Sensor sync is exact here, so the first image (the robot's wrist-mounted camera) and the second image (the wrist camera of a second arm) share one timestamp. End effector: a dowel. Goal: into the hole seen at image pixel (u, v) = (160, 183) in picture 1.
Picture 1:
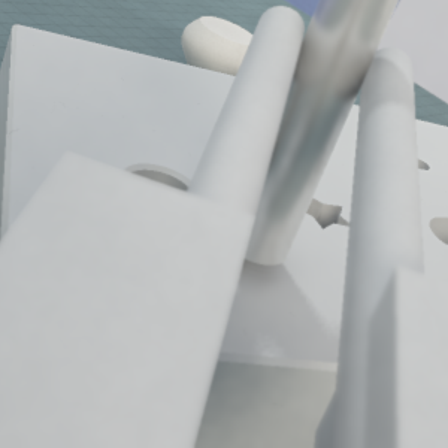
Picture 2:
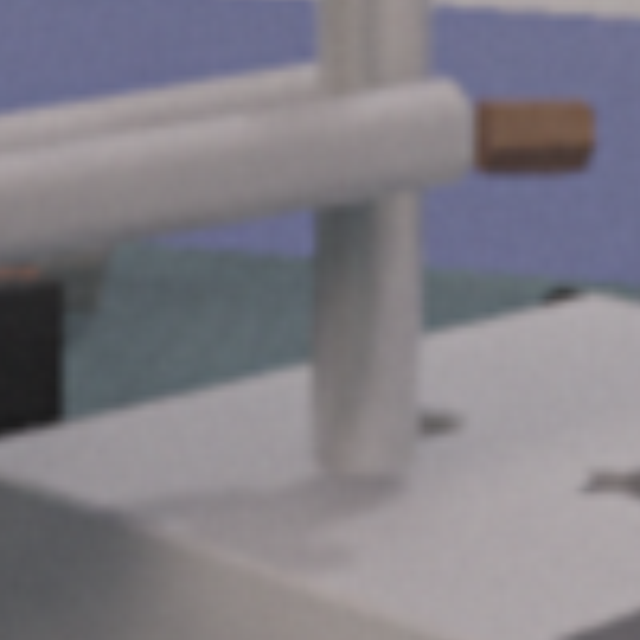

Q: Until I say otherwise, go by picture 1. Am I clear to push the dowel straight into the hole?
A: Not yet. Shift the dowel 21 mm left and 16 mm away from the camera. Then push it straight in.
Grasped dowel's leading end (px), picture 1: (255, 245)
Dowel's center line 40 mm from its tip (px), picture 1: (336, 53)
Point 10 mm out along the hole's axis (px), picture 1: (175, 140)
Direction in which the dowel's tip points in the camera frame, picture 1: [-0.38, 0.88, 0.29]
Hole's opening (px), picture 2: (406, 420)
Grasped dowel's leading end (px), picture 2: (362, 457)
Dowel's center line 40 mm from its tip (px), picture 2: (372, 104)
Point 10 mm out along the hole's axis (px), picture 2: (408, 342)
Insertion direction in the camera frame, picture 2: [0.02, 0.91, 0.40]
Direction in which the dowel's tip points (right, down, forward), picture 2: [0.00, 0.91, 0.42]
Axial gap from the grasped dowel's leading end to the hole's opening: 3 mm
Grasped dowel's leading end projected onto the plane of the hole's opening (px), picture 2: (362, 481)
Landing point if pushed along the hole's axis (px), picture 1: (250, 257)
